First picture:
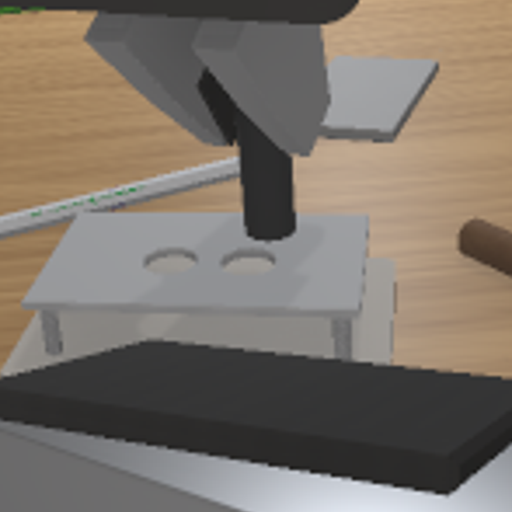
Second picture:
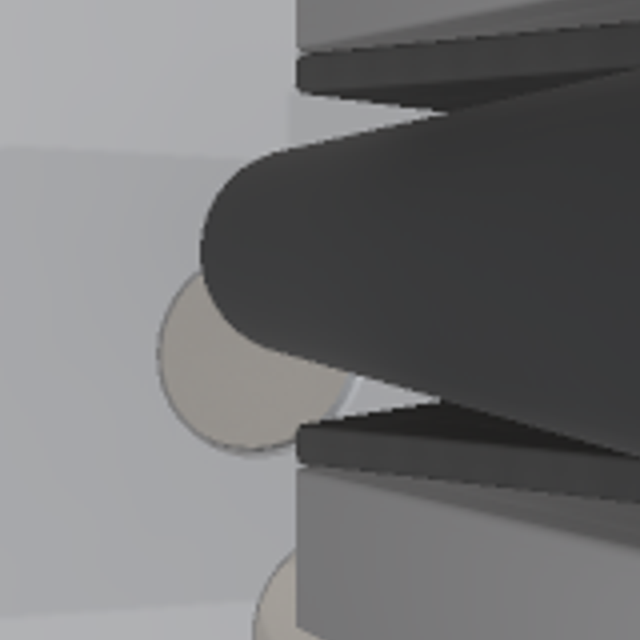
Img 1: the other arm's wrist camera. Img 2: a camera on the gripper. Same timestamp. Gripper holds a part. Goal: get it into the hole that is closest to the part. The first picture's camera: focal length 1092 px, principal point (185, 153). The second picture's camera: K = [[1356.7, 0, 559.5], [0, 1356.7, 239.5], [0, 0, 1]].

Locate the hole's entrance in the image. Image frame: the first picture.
(248, 261)

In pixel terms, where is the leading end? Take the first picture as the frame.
(270, 229)

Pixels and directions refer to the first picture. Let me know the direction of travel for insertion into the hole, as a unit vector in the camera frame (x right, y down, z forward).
[0.09, 0.92, 0.38]

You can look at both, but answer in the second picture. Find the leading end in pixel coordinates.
(304, 251)

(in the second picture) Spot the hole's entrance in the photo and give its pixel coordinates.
(265, 351)

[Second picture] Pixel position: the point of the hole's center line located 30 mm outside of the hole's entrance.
(388, 387)

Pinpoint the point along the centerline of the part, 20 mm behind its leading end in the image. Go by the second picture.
(399, 254)

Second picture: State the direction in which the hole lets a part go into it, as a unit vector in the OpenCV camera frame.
[-0.44, 0.00, 0.90]

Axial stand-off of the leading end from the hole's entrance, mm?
11.9 mm

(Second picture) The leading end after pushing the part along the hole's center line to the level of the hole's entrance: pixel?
(264, 251)

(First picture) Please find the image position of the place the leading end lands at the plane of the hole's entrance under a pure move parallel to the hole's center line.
(273, 265)

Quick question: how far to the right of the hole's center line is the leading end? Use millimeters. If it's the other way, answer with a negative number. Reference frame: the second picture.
-0.1

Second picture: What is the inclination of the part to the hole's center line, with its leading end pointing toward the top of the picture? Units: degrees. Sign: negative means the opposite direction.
0

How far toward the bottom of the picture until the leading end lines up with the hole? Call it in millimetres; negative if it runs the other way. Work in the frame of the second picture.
7.9

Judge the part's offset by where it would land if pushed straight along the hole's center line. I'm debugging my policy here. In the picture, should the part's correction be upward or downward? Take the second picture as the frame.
Downward
